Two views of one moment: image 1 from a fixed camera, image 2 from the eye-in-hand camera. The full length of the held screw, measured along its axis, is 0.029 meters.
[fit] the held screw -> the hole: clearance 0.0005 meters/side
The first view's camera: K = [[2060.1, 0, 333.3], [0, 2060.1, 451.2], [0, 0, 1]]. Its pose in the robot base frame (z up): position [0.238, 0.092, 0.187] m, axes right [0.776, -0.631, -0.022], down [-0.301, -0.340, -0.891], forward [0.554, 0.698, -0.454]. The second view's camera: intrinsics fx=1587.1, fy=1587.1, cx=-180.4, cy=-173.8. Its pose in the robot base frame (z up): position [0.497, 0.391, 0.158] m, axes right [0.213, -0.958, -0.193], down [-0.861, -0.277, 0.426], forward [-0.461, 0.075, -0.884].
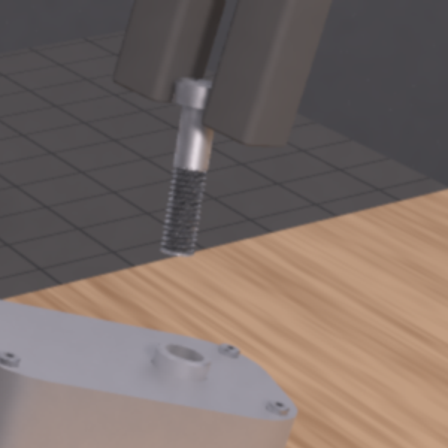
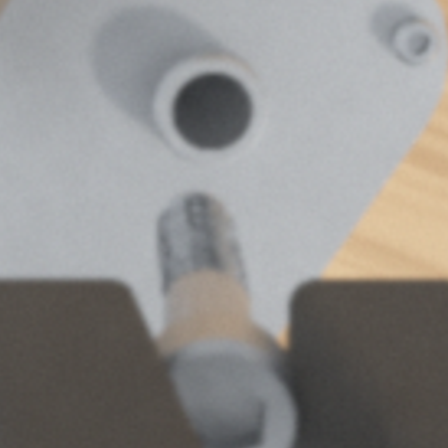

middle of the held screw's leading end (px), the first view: (177, 253)
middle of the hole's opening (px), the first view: (184, 352)
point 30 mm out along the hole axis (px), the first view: (236, 190)
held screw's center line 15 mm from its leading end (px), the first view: (190, 165)
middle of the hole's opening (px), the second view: (212, 111)
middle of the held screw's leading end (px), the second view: (195, 227)
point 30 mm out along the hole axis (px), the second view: (321, 250)
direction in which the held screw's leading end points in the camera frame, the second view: [0.18, -0.14, 0.97]
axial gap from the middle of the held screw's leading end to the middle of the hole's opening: 16.5 mm
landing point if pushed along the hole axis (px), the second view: (150, 154)
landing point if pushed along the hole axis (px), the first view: (149, 341)
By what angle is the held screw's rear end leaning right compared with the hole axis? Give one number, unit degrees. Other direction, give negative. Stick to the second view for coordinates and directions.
-10.2
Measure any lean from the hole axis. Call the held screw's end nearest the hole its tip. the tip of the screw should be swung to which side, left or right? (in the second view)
left
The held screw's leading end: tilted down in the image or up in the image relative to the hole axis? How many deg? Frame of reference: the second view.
0.3 degrees up
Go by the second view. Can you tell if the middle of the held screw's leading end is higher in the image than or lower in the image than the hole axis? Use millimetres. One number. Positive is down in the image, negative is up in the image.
3.8
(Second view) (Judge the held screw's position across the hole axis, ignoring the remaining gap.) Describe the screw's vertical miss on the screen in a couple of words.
Too far down
